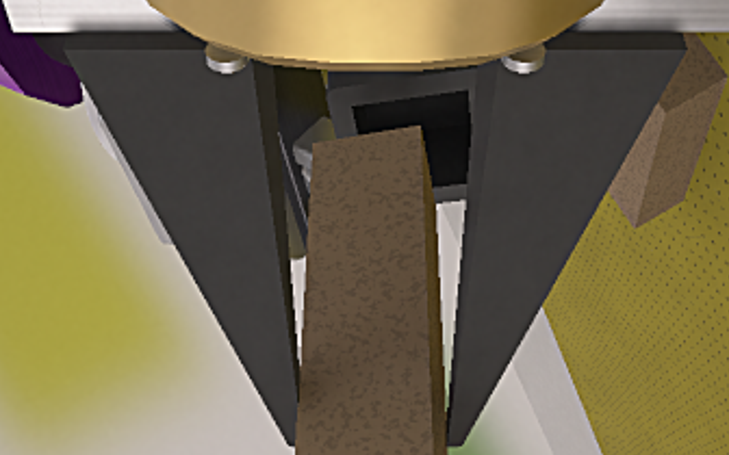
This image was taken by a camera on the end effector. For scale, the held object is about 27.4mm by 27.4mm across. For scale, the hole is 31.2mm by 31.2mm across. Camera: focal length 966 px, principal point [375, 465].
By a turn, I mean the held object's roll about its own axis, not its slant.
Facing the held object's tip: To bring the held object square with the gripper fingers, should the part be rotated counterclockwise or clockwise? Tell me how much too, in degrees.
counterclockwise, 11 degrees

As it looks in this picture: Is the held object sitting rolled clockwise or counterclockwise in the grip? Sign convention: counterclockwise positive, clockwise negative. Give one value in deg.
+11
